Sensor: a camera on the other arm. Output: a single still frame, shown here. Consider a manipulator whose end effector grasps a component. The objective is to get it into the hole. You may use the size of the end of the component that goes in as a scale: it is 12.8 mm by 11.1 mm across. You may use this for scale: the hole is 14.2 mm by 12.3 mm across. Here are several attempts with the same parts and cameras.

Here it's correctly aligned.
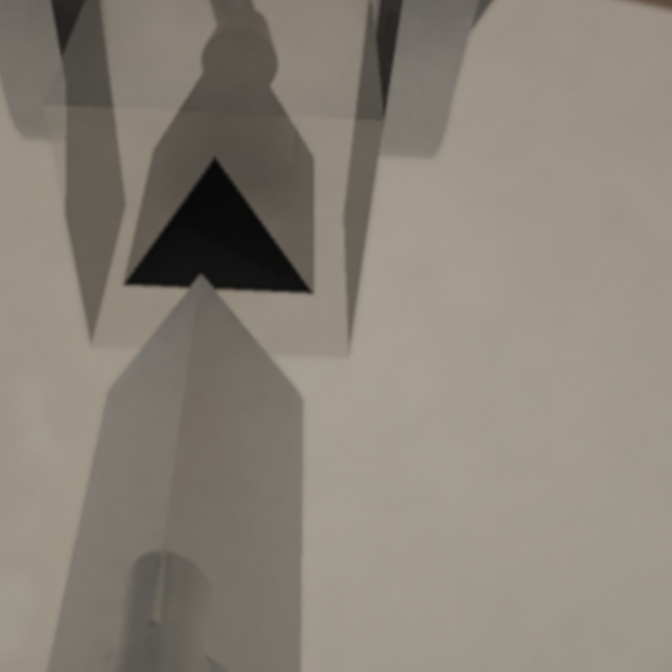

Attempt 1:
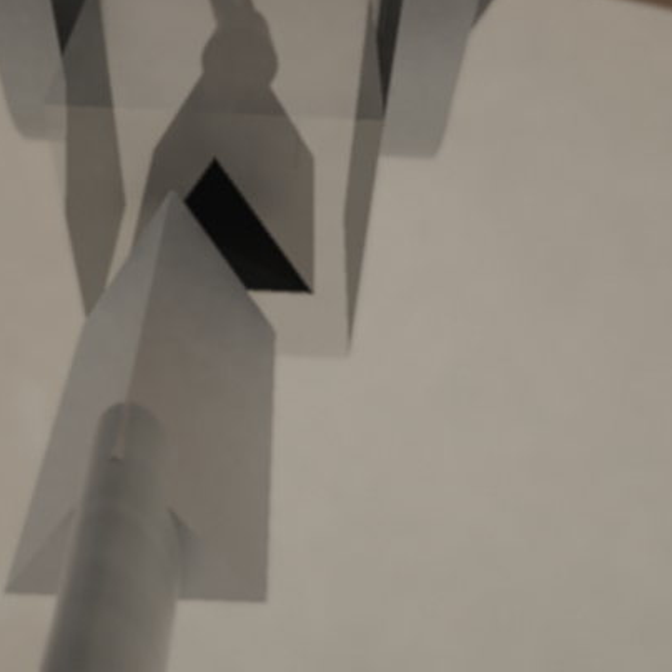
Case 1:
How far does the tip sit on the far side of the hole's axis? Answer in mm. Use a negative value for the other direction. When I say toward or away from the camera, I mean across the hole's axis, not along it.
-1.9
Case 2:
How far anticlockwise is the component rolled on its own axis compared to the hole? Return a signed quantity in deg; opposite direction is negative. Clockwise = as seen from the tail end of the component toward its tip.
0
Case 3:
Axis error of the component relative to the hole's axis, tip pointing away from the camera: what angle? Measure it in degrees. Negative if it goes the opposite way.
6
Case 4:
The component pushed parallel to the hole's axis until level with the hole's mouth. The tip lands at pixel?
(187, 225)

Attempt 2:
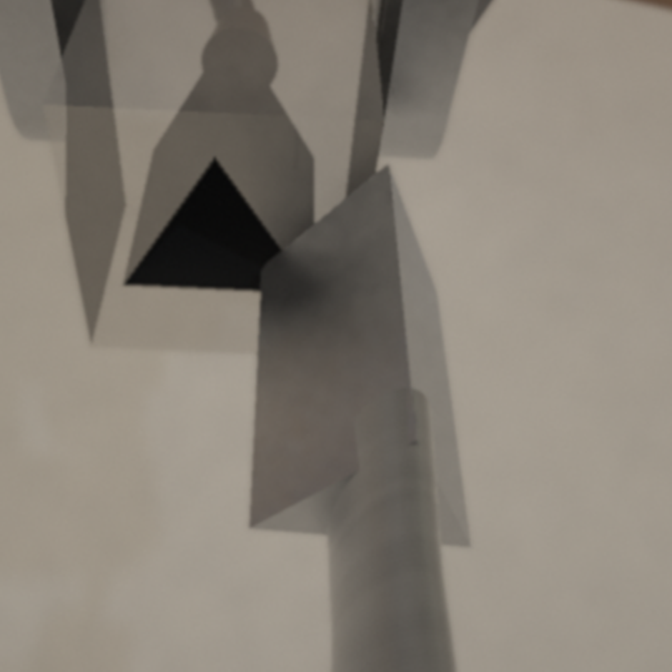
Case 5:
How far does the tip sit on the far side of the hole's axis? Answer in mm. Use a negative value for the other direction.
-1.8
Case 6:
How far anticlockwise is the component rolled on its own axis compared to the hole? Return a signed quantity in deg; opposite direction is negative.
-7
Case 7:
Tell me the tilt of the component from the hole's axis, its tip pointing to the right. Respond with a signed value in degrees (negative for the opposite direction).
0
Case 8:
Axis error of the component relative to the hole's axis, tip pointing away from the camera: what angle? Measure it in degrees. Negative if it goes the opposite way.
-4
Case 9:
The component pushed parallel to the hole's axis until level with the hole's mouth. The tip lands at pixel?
(361, 235)

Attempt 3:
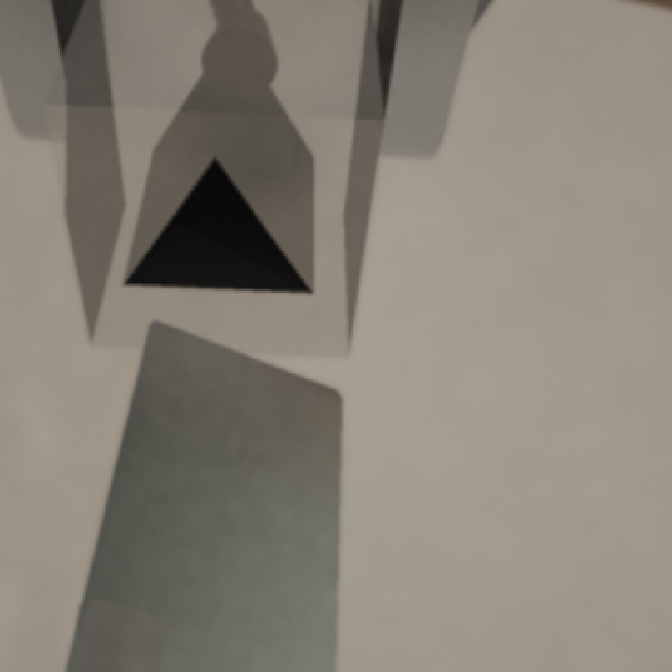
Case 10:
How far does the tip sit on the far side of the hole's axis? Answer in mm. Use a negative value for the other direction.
1.5
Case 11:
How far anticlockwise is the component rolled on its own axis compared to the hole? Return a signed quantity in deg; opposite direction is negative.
34
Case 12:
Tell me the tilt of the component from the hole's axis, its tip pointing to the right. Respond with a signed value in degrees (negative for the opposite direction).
2
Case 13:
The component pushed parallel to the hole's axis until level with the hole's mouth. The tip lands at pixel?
(236, 267)

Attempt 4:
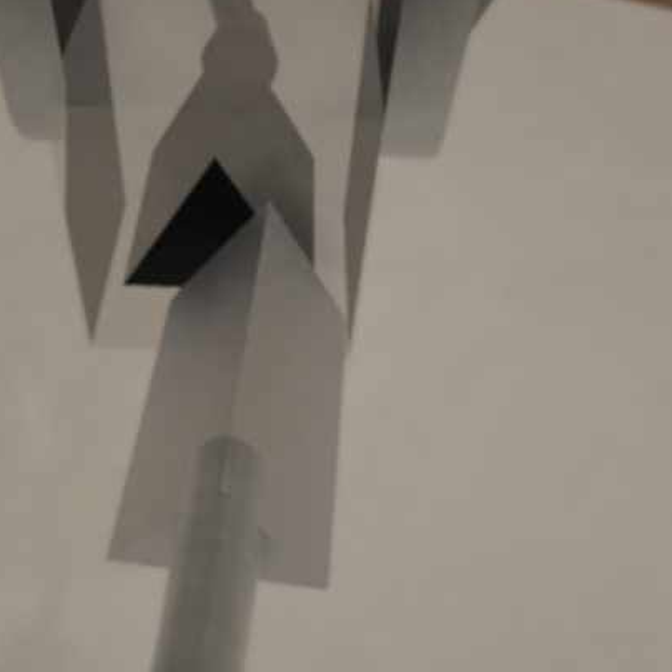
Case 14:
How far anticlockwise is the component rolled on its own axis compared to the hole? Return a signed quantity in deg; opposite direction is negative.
-3
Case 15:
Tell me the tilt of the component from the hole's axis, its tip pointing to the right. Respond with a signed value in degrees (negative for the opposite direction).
4
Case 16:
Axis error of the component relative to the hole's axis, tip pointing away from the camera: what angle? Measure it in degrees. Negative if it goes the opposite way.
-5
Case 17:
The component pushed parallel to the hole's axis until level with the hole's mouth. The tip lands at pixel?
(264, 252)
